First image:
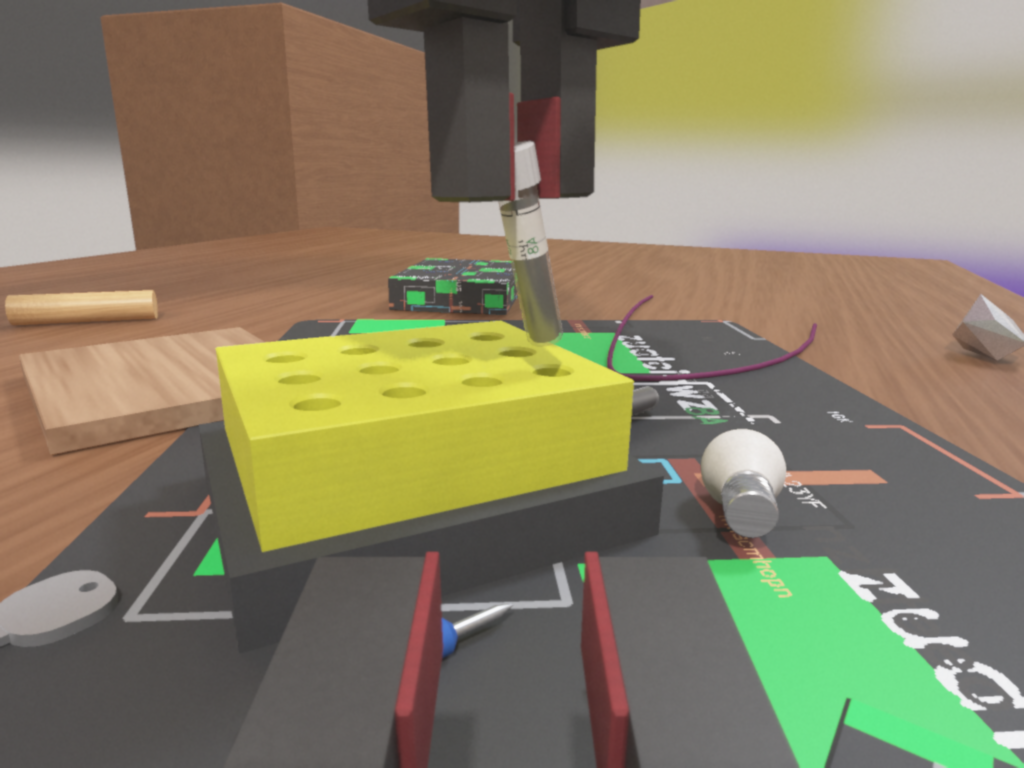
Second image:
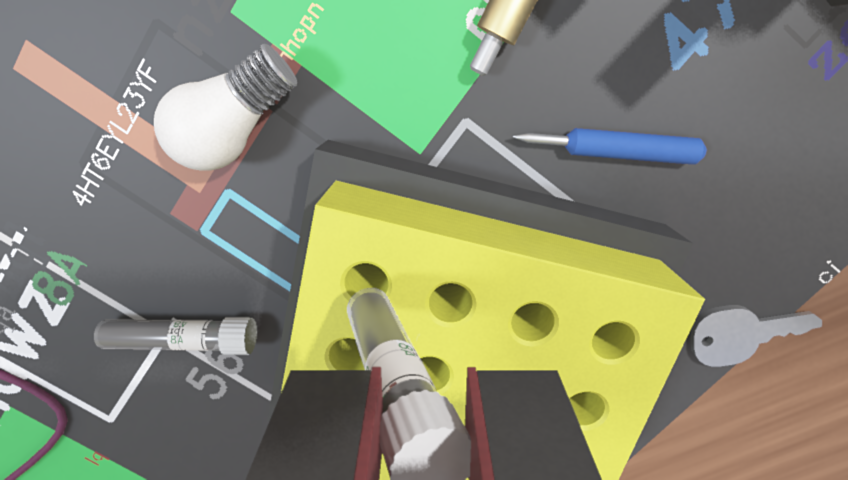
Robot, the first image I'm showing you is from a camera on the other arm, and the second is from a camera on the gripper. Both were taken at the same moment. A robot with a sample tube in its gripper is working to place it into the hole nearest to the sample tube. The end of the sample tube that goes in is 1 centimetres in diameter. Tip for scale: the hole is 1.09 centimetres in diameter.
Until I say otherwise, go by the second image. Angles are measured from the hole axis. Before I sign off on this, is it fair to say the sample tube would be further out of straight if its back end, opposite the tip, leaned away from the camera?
No
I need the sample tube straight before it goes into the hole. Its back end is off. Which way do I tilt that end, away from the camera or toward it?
Away from the camera.
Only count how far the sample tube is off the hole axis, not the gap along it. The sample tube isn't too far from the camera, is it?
Yes, it is.
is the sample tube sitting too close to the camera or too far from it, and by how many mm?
too far from the camera, 0.8 mm
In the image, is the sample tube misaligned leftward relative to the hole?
No
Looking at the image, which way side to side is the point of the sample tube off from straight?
Left
